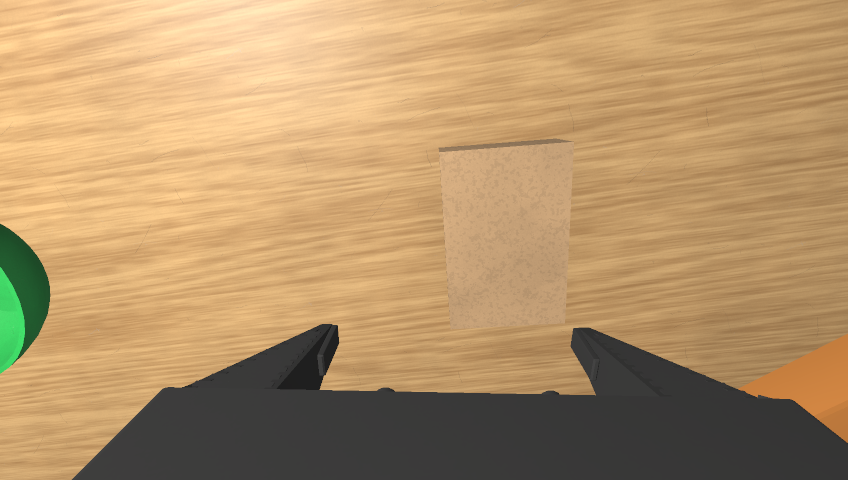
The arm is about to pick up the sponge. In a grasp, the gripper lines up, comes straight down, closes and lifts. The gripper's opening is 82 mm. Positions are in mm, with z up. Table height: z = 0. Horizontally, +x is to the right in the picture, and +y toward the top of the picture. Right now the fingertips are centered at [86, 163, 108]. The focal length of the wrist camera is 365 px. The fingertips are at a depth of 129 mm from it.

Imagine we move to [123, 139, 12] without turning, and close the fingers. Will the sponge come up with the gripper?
Yes

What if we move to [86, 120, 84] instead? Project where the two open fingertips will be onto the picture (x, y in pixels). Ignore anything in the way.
[358, 386] and [540, 390]

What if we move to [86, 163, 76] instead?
[357, 292] and [545, 294]

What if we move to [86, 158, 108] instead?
[339, 345] and [569, 348]

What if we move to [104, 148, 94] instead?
[394, 347] and [600, 351]

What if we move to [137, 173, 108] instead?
[481, 312] and [725, 315]

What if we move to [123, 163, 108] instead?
[442, 335] and [679, 338]

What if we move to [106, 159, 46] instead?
[407, 274] and [567, 276]

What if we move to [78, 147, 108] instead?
[319, 370] and [541, 374]
